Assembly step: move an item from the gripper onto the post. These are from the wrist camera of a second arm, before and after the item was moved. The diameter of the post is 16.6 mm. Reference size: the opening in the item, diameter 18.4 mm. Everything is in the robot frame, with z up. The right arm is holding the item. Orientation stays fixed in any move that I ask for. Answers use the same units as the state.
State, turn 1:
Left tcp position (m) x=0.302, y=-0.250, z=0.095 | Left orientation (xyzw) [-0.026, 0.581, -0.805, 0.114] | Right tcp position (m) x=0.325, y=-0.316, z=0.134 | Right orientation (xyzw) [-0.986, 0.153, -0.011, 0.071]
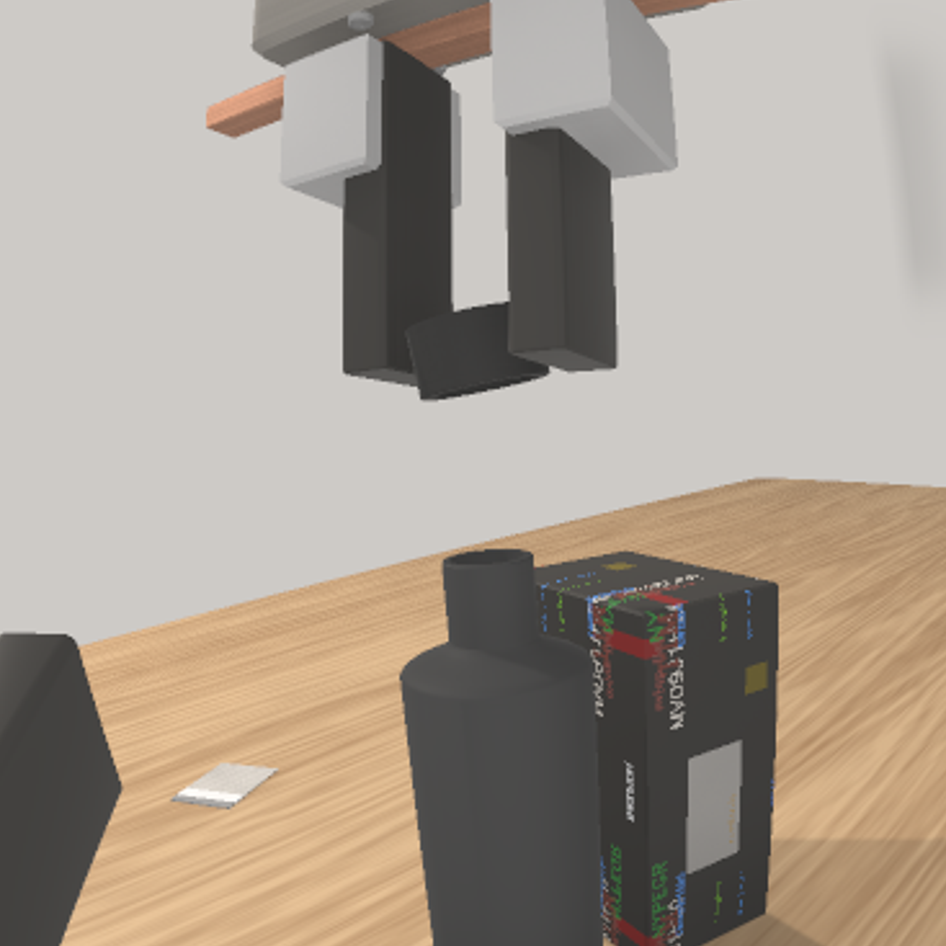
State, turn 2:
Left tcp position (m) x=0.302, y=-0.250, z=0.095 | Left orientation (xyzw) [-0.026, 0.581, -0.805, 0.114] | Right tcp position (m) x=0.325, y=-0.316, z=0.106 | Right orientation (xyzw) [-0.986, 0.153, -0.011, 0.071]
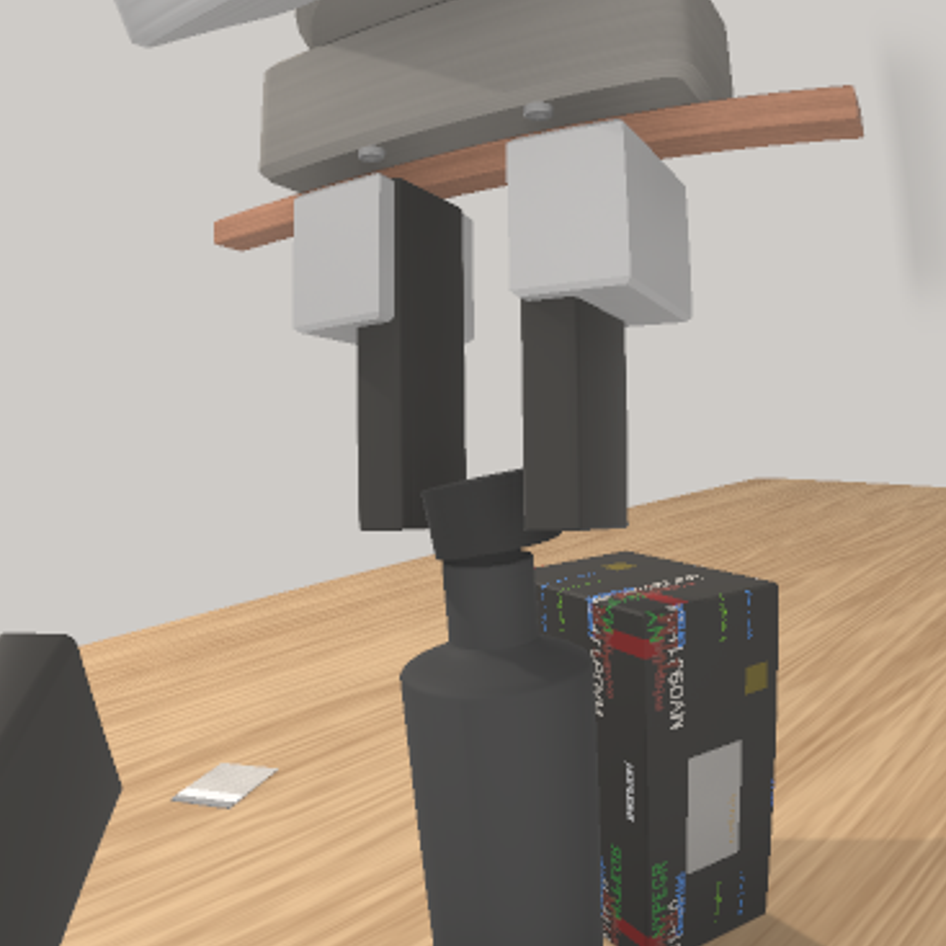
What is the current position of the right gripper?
x=0.325, y=-0.316, z=0.106

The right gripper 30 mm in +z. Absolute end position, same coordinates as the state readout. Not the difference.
x=0.325, y=-0.316, z=0.136
